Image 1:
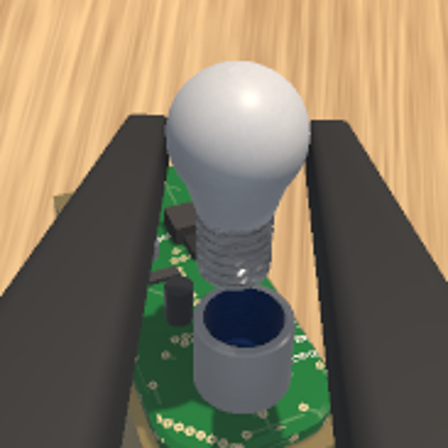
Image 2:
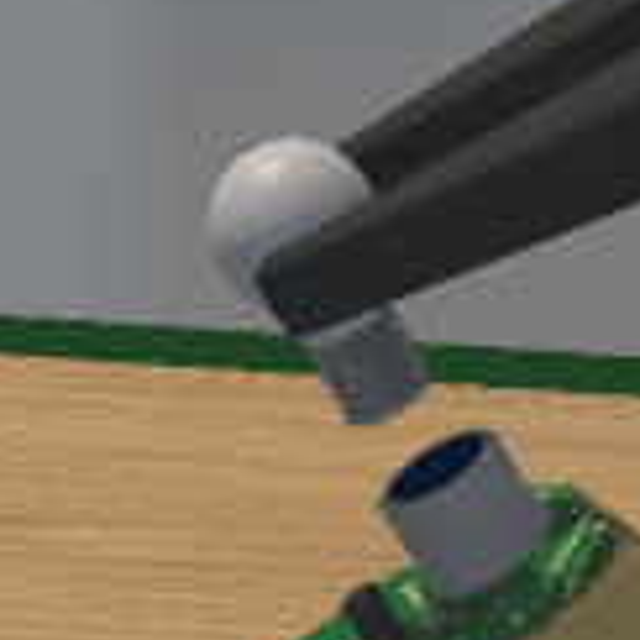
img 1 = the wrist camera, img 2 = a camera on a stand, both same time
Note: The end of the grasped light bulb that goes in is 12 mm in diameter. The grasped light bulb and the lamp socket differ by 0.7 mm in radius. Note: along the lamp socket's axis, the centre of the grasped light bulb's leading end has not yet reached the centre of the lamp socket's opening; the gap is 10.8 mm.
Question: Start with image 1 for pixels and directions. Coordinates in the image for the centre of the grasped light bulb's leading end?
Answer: [233, 264]
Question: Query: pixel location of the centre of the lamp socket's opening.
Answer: [244, 316]
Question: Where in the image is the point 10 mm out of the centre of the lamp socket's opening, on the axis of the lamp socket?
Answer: [246, 268]
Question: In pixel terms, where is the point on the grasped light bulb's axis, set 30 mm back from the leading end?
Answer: [238, 102]
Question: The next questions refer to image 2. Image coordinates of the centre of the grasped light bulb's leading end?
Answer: [390, 401]
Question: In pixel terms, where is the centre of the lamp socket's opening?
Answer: [436, 467]
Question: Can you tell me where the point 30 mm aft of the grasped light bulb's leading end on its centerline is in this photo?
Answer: [273, 190]
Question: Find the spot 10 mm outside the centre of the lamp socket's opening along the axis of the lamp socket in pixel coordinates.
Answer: [394, 400]
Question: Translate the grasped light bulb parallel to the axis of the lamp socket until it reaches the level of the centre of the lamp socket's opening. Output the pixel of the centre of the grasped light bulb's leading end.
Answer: [435, 474]
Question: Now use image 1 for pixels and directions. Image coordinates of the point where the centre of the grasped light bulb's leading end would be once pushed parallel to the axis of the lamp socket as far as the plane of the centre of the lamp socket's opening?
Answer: [232, 316]
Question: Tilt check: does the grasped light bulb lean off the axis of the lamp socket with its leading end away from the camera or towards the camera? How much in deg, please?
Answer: away, 3°
